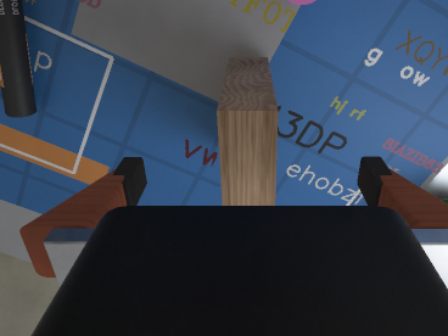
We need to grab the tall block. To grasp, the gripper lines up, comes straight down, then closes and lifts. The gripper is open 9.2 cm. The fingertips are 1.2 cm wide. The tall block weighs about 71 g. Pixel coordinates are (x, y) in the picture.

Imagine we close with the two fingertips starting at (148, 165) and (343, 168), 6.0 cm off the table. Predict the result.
It's held firmly, and lifts cleanly.
